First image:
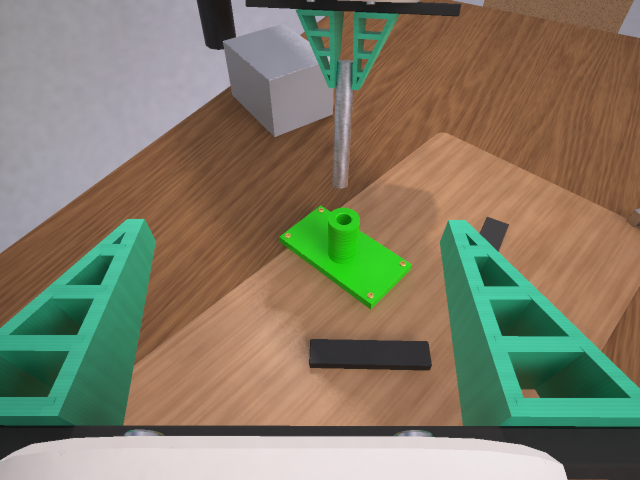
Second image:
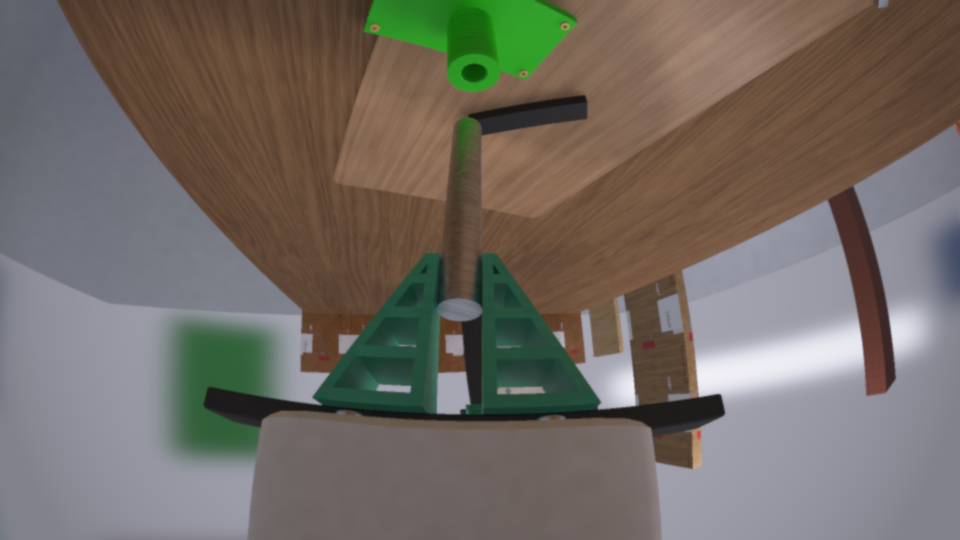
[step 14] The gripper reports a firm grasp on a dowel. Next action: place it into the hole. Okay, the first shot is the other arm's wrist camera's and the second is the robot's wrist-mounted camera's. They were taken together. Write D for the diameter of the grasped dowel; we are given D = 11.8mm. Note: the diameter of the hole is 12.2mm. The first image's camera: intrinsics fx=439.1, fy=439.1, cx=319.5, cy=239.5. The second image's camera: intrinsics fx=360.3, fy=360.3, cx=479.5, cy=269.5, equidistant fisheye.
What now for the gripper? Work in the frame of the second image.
Tilt the dowel's back end 3 deg right and 19 deg to the far side, pivoting on its tip. Shift the dowel 4.3 mm right. Then slide it straight in.
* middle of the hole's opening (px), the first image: [343, 218]
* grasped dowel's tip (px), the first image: [339, 185]
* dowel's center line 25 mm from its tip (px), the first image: [341, 152]
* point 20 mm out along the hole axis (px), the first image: [344, 200]
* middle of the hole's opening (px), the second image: [473, 73]
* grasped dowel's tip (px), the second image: [467, 129]
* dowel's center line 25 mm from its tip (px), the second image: [465, 165]
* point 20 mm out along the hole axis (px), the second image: [475, 103]
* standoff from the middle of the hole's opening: 34.7 mm
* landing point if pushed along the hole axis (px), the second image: [464, 74]
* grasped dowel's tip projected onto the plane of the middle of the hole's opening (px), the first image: [338, 218]
